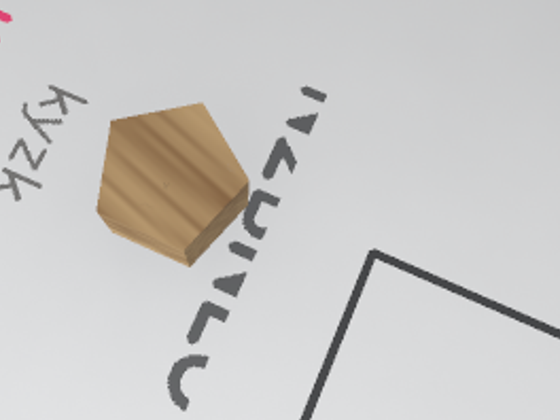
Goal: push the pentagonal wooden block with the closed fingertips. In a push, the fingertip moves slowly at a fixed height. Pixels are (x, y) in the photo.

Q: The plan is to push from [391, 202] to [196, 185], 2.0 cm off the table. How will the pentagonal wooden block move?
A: It slides along with almost no turn.
